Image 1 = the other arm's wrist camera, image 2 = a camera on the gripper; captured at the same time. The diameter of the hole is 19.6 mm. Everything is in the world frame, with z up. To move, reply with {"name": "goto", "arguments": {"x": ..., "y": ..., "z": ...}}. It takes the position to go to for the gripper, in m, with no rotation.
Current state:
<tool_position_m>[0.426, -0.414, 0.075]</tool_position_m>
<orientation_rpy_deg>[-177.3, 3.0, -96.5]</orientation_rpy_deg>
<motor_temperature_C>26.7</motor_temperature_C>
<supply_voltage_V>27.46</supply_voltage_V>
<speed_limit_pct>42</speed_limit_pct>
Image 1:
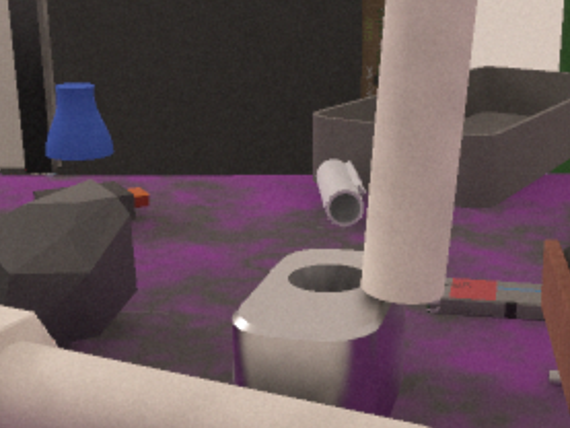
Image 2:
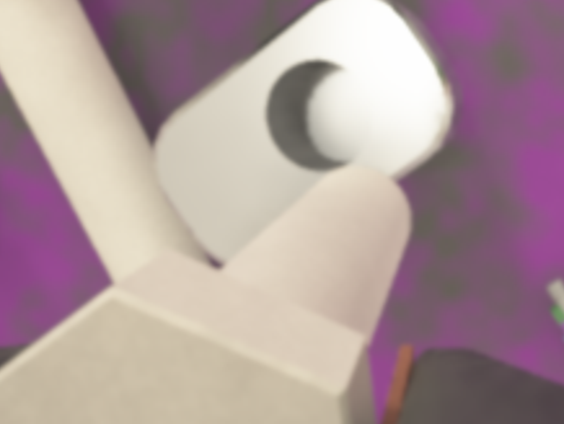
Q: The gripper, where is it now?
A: [0.426, -0.414, 0.075]
